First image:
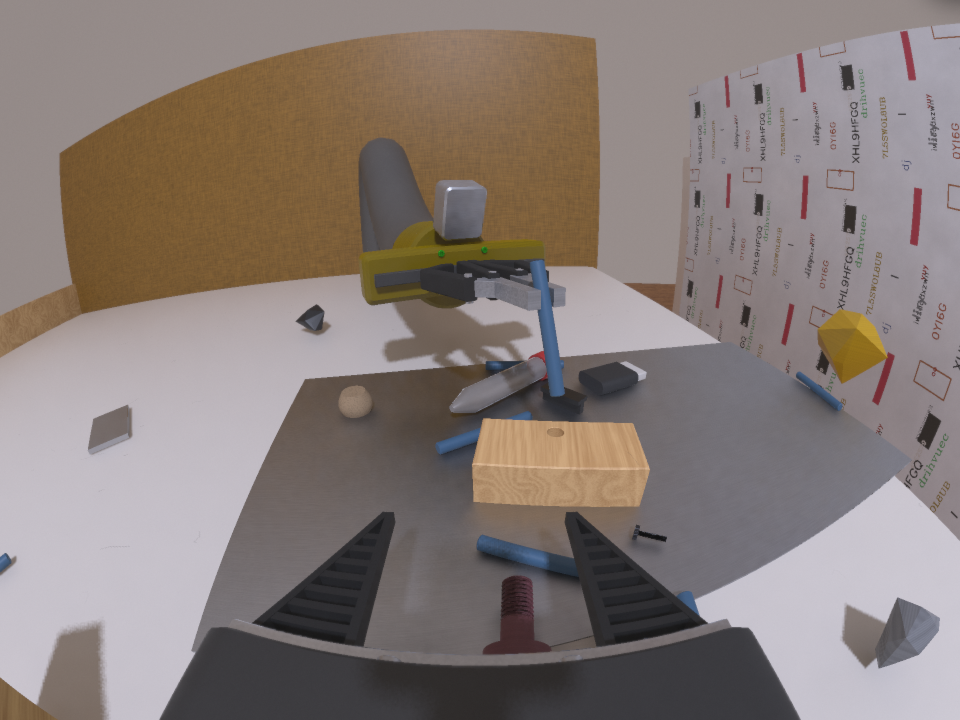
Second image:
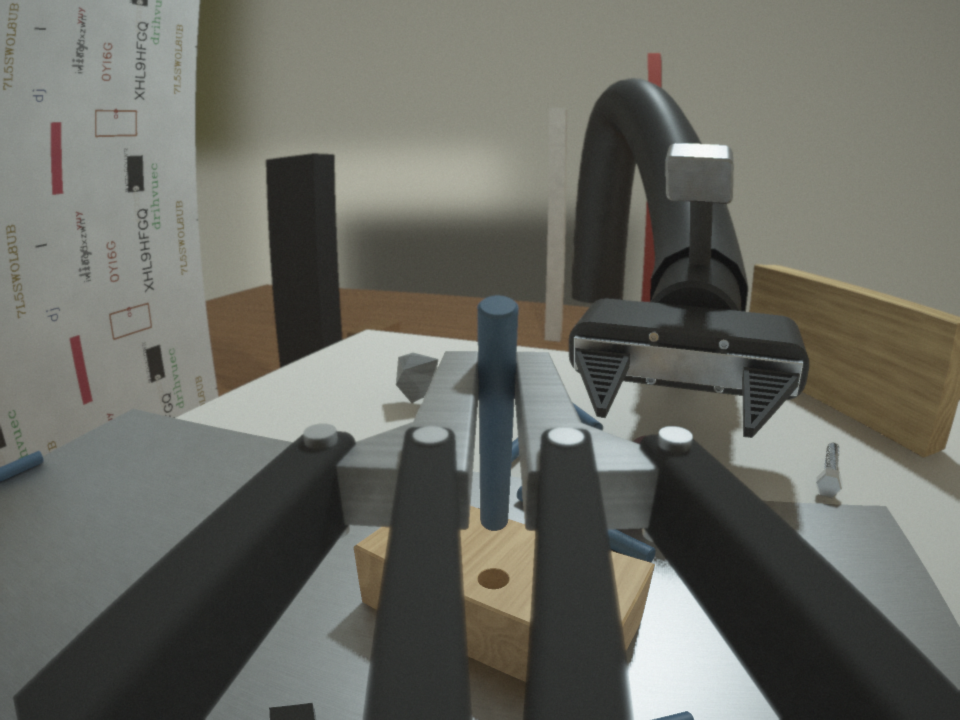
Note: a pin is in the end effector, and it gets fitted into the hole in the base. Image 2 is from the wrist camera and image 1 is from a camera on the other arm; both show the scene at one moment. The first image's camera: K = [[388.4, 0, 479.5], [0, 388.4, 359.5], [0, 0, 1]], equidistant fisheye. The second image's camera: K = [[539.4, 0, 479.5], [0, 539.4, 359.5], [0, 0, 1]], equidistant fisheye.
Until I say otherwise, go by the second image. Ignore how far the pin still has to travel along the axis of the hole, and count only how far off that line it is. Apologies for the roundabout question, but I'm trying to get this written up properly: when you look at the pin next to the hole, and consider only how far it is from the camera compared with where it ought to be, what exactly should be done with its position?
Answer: Move it farther from the camera

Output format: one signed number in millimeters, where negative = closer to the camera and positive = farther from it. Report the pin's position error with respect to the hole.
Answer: -1

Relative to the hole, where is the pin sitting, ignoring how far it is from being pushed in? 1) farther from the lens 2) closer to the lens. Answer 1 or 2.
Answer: 2

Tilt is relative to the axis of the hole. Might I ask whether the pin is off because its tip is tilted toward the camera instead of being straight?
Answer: No
